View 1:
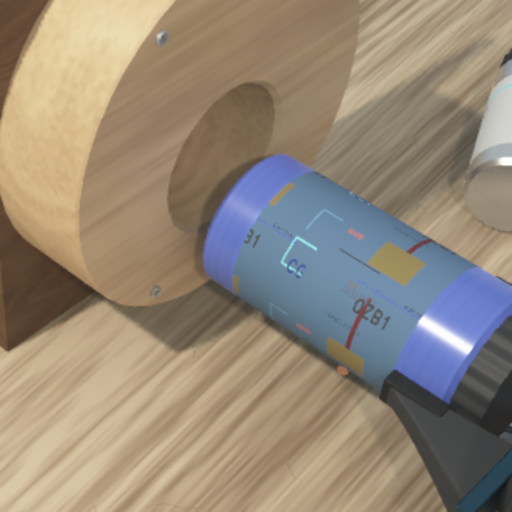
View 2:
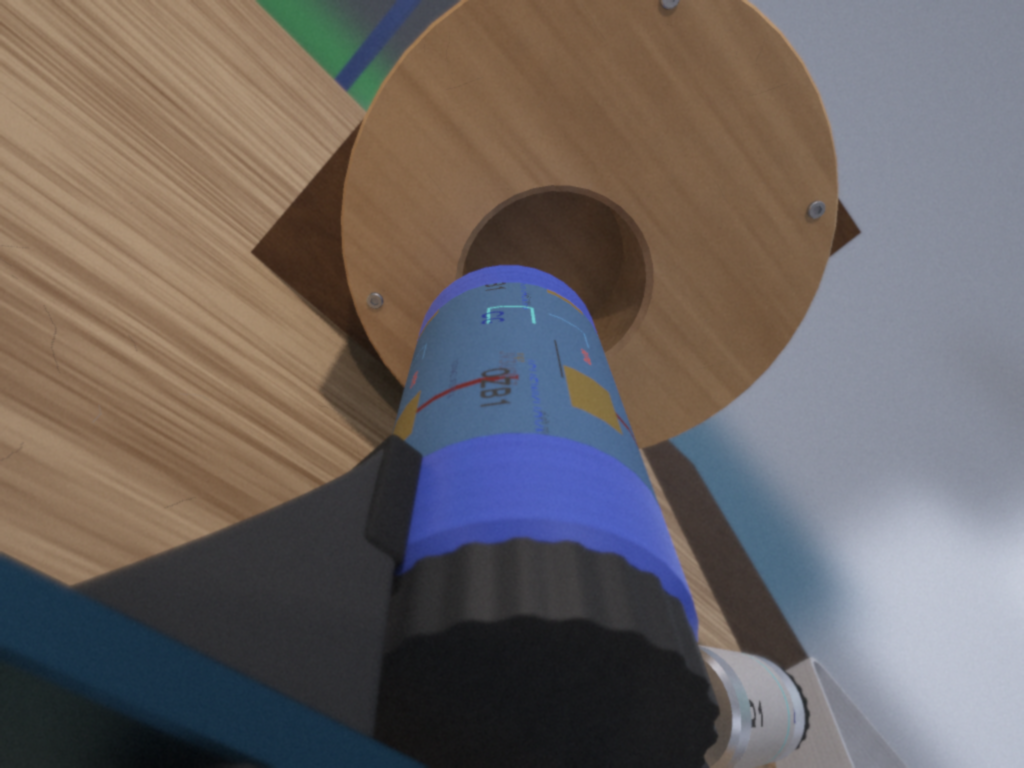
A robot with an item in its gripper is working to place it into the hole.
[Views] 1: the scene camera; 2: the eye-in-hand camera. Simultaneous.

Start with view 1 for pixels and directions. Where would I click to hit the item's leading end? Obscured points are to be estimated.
[247, 215]

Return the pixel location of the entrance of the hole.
[226, 158]

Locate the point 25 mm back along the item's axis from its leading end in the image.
[298, 248]

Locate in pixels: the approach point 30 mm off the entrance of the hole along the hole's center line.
[287, 194]

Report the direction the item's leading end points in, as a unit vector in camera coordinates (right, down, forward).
[-0.70, -0.51, 0.50]

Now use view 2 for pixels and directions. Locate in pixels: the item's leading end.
[507, 348]

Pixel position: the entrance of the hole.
[554, 289]

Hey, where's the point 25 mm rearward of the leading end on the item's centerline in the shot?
[509, 388]

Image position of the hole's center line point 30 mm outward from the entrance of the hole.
[565, 321]

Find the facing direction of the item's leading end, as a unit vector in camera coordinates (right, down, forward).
[-0.01, -0.50, 0.86]

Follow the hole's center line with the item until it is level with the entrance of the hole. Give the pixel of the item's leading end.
[506, 333]

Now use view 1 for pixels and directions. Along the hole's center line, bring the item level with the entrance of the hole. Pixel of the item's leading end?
[223, 201]

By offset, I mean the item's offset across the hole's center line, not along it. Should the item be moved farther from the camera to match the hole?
No

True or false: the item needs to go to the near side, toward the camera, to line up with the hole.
True

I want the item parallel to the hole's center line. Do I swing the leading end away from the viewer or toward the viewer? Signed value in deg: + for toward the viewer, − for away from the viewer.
-3

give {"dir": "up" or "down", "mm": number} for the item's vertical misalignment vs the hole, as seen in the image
{"dir": "down", "mm": 14.5}

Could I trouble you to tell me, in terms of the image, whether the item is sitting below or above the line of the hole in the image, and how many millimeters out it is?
Below, 14.5 mm

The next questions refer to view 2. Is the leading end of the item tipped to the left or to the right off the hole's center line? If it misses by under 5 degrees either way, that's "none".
none
